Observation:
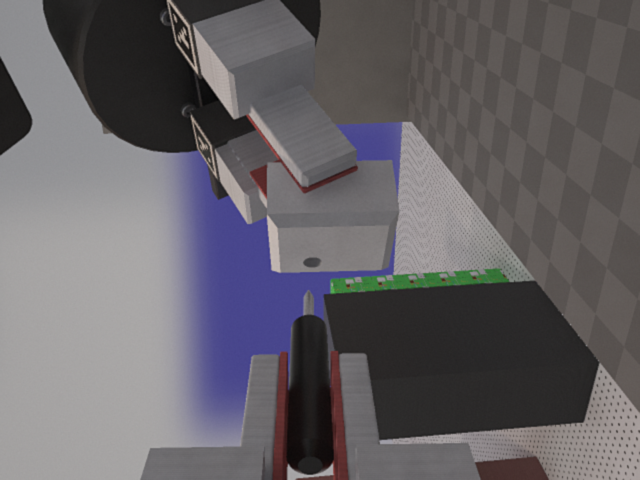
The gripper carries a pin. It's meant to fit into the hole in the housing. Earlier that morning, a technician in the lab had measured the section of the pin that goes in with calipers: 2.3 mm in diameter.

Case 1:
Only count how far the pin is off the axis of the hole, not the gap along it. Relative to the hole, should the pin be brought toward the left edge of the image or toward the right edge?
It should be brought toward the right edge.
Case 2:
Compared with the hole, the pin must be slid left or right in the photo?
Right
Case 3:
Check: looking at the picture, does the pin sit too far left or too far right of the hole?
Too far left
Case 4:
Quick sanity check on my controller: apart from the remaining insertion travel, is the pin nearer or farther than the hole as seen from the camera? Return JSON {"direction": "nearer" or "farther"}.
{"direction": "nearer"}
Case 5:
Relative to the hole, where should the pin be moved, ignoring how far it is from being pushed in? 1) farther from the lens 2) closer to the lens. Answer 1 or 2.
1
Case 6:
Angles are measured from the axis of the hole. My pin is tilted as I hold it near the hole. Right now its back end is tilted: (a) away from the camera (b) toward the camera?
b
